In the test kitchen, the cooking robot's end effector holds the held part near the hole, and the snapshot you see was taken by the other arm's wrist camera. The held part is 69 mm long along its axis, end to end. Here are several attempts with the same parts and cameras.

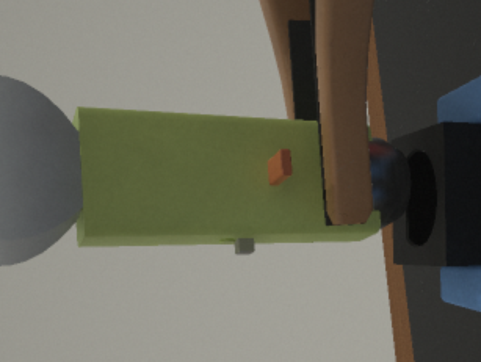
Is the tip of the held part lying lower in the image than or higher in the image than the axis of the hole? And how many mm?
2.3 mm higher
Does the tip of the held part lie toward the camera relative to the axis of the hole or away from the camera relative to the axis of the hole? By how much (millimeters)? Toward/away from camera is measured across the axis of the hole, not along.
4.8 mm away
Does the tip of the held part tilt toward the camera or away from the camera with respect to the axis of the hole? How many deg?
6° away
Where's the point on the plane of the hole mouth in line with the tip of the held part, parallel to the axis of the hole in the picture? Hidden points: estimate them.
(405, 184)

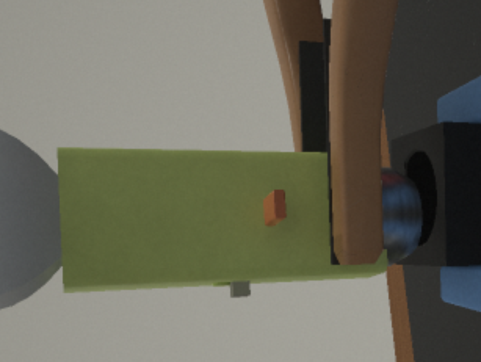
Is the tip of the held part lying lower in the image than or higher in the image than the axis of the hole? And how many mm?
2.9 mm lower
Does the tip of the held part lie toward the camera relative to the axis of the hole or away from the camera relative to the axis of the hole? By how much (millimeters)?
5.6 mm toward
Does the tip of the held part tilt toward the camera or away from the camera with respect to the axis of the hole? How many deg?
1° away
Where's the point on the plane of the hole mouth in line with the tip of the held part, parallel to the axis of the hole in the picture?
(430, 216)

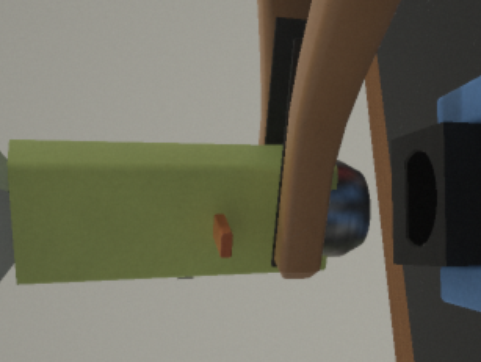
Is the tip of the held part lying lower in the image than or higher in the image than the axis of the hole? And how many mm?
1.6 mm lower
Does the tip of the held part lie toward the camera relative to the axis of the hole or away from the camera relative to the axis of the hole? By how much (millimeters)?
0.9 mm away
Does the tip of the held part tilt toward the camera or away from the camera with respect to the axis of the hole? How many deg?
1° away
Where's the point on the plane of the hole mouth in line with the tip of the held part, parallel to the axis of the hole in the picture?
(414, 208)

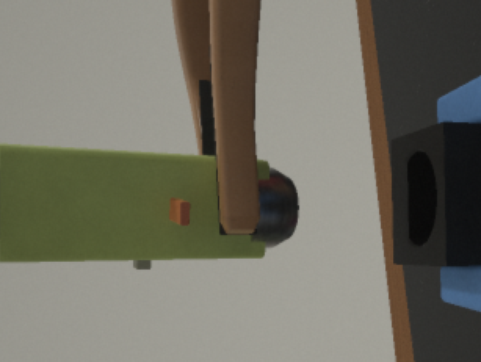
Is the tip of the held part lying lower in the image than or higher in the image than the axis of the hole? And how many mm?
1.8 mm lower
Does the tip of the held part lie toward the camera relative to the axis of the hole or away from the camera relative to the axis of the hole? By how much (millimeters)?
30.0 mm away
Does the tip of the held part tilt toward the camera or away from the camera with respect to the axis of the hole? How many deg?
11° away
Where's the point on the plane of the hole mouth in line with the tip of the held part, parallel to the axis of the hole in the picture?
(357, 208)

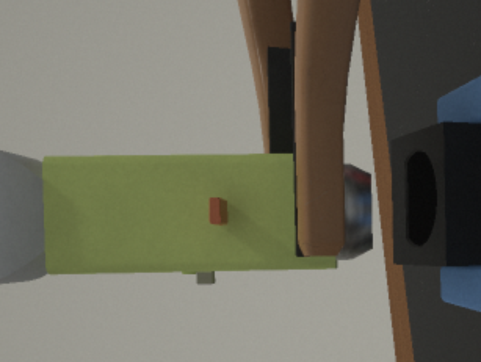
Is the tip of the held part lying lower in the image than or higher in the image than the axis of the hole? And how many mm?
2.1 mm lower
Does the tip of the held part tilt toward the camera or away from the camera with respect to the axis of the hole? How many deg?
20° toward
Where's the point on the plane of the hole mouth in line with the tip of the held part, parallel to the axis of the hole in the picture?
(416, 211)

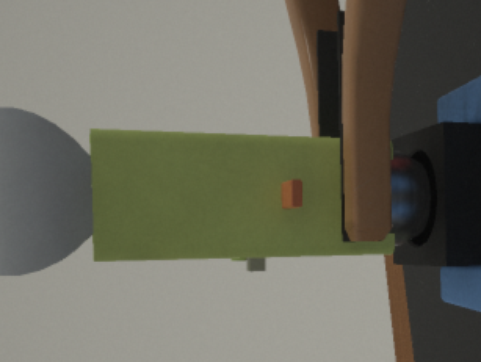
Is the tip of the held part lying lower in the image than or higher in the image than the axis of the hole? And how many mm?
0.0 mm
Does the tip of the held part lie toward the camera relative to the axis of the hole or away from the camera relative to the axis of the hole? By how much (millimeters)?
0.0 mm
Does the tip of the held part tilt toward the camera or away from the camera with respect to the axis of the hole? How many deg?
0°
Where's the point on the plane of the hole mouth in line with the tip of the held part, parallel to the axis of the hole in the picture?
(416, 198)
